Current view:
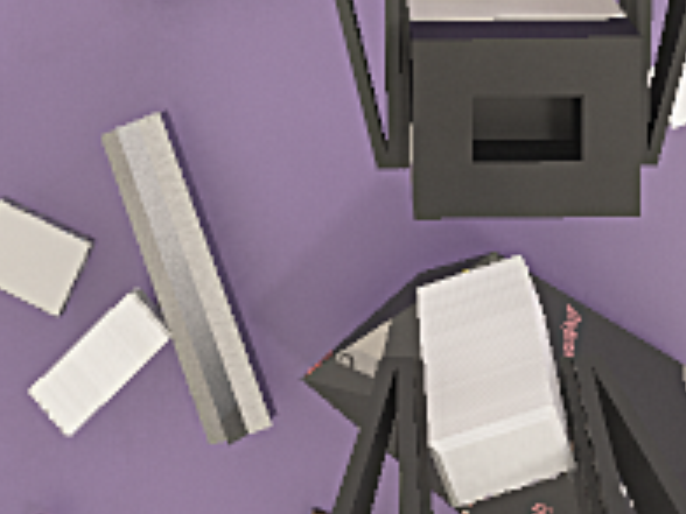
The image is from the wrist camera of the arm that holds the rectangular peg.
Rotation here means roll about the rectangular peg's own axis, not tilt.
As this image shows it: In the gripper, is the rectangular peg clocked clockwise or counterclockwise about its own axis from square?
counterclockwise
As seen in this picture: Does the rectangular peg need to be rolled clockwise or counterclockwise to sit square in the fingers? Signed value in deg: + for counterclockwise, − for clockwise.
-19
